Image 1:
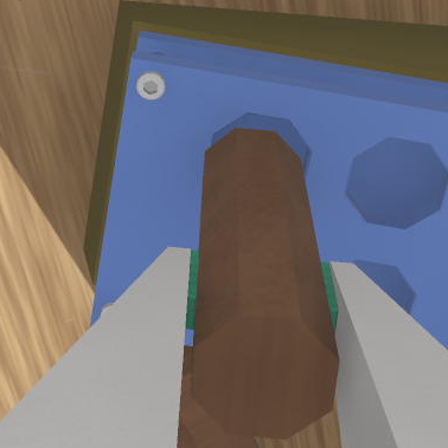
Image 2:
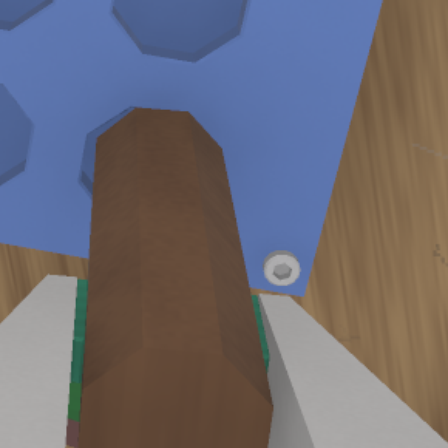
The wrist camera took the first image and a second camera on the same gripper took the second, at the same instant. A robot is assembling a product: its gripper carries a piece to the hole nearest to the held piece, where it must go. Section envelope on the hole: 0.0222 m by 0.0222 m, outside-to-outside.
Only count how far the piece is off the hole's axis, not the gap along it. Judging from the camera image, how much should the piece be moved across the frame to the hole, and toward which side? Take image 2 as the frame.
1.9 mm toward the left
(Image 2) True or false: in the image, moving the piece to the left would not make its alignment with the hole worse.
True
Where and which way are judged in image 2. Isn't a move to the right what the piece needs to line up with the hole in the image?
No
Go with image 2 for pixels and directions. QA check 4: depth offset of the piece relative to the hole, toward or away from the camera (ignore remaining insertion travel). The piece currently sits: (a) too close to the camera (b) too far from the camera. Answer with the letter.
a
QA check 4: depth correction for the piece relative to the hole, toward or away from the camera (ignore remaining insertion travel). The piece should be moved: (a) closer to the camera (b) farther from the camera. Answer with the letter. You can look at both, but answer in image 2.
b
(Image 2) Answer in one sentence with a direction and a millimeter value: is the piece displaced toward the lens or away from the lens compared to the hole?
It is displaced 1.7 mm toward the lens.
